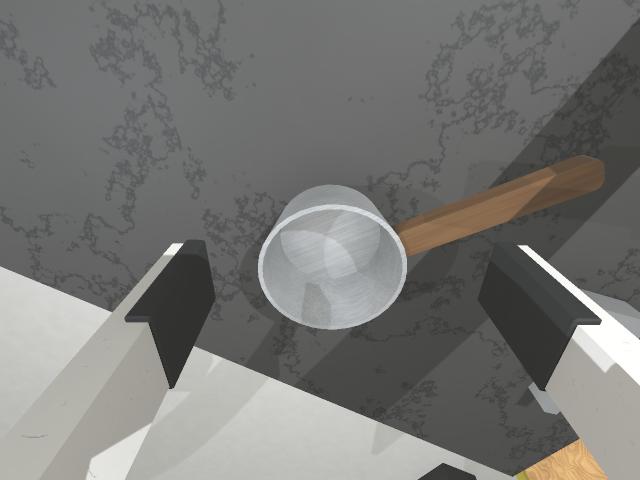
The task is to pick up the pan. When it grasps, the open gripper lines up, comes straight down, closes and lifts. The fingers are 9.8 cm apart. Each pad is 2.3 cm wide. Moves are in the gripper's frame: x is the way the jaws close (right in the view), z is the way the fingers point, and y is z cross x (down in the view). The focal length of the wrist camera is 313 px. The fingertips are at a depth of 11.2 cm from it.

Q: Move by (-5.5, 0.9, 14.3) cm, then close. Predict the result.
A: A finger hits the pan on the way in.
